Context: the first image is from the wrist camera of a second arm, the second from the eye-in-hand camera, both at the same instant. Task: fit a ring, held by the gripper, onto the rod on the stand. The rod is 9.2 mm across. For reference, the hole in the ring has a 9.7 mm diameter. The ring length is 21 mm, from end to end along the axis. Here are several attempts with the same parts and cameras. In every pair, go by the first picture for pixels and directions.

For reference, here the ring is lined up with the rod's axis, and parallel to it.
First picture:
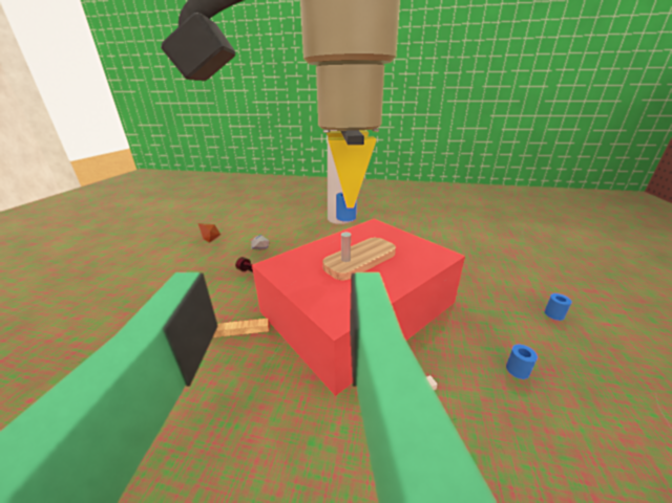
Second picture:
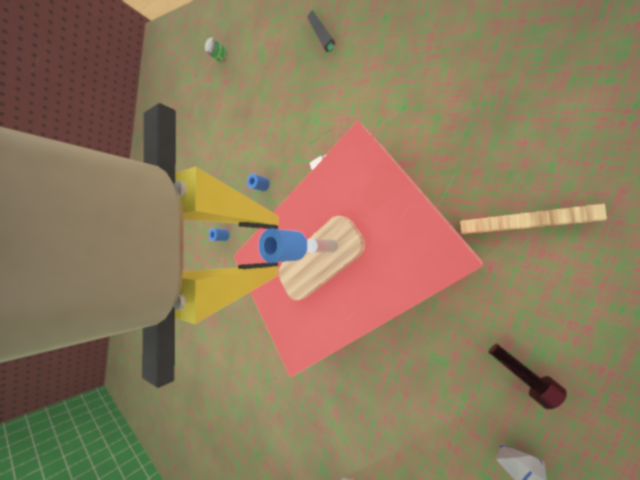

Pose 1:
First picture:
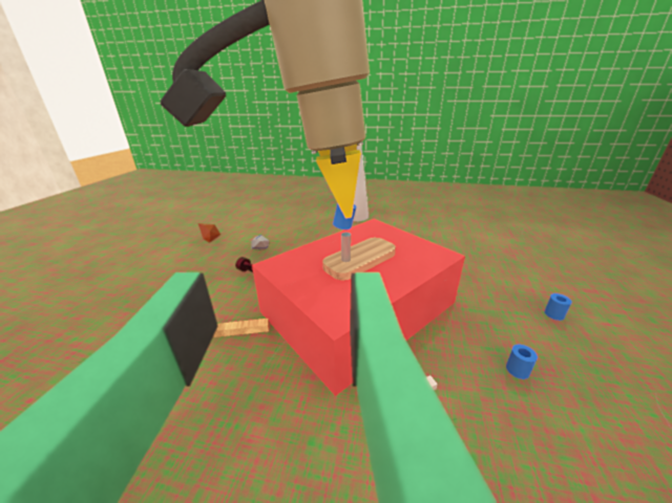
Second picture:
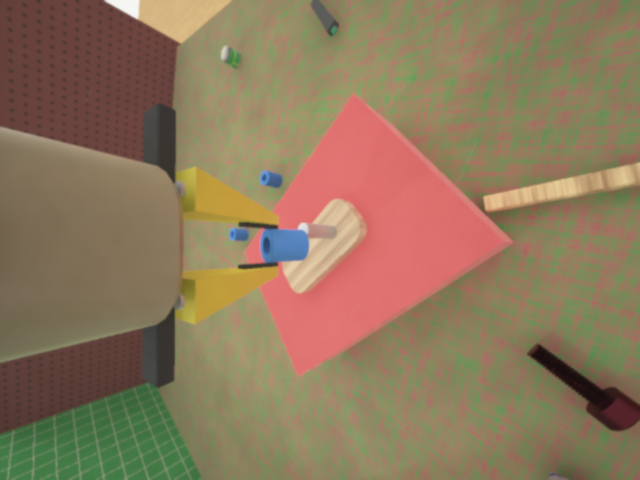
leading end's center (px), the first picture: (342, 225)
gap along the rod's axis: 0.005 m

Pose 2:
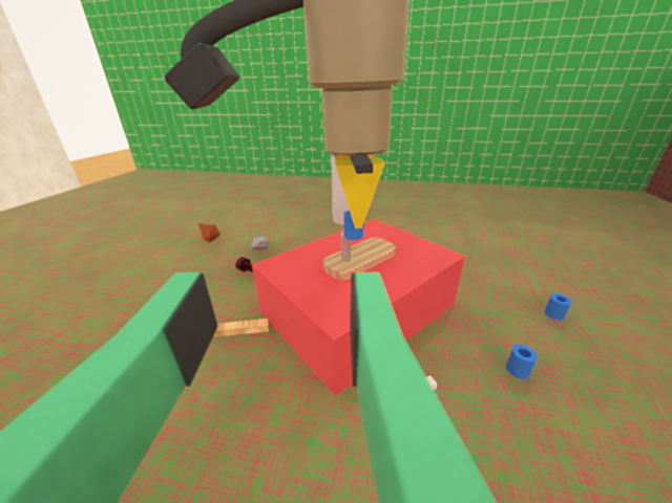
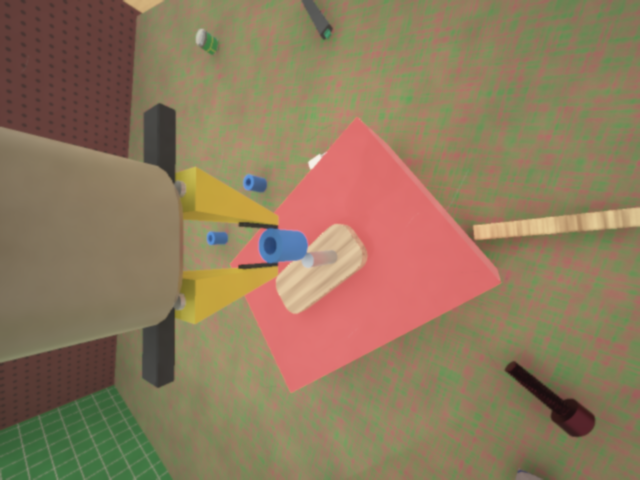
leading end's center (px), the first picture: (353, 235)
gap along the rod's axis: 0.003 m
